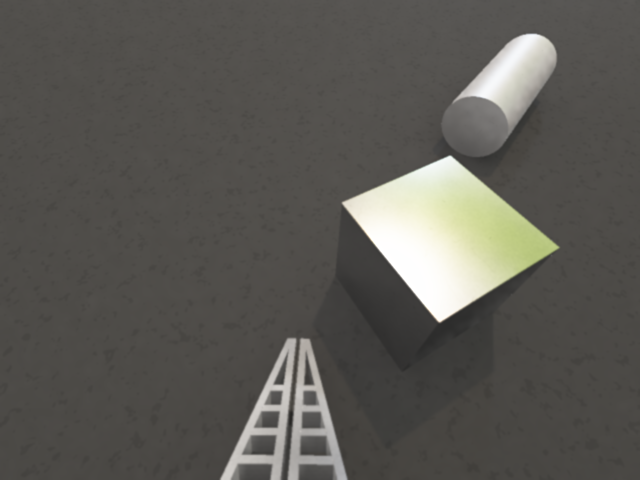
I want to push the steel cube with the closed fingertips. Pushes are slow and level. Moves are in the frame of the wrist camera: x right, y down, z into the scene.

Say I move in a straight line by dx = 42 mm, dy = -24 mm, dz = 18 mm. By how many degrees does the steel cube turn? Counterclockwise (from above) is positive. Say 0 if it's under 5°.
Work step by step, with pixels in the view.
The push goes from (298, 344) to (391, 282).
In the view, it goes mostly right.
The center of mass is at (426, 264). Projected to the push's height, it's at (416, 284).
The push's line passes above the center of mass.
Pushing right, above the center of mass, turns it clockwise.
Answer: -11

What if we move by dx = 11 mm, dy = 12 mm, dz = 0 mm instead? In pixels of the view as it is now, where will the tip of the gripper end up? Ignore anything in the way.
(326, 373)
